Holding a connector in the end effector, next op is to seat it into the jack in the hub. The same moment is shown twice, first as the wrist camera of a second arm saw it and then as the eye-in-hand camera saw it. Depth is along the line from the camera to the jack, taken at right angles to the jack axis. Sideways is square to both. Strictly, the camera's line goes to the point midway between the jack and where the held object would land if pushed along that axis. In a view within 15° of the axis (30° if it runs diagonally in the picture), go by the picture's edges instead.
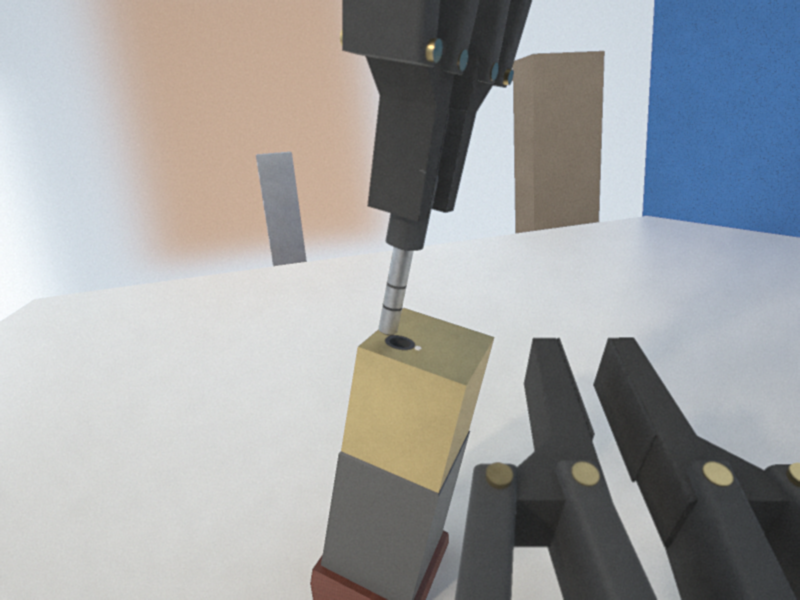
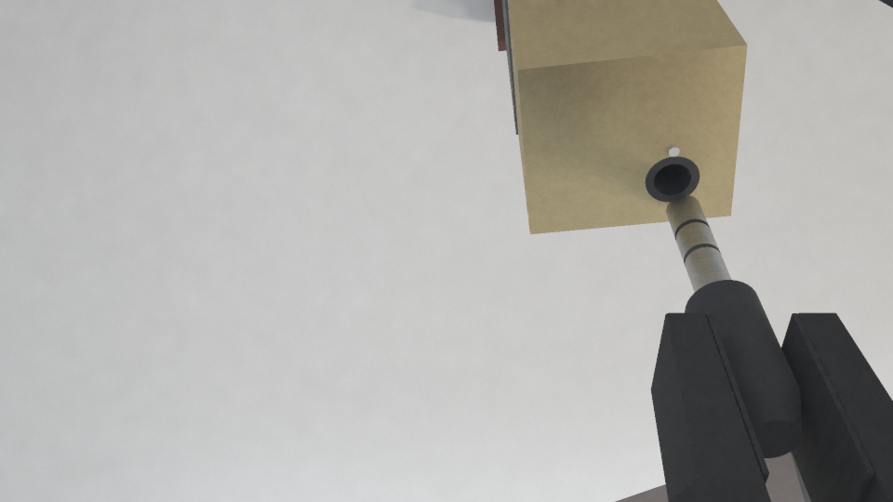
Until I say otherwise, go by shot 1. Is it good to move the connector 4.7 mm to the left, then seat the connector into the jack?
Not yet. That move goes the wrong way. Move the connector 4.7 mm to the right. Then push it straight in.
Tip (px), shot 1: (387, 332)
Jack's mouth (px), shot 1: (400, 342)
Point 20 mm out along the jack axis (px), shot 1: (411, 285)
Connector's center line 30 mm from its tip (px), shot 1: (404, 244)
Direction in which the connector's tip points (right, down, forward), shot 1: [-0.18, 0.91, 0.38]
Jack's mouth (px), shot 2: (672, 179)
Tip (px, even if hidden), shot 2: (682, 206)
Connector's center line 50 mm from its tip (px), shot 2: (756, 398)
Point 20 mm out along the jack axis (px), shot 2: (696, 241)
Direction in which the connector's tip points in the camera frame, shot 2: [0.01, -0.59, 0.81]
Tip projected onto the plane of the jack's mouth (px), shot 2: (679, 198)
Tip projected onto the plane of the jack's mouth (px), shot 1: (386, 339)
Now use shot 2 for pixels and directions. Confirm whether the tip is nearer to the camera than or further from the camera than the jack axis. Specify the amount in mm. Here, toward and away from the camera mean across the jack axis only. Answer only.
Further, 4.7 mm
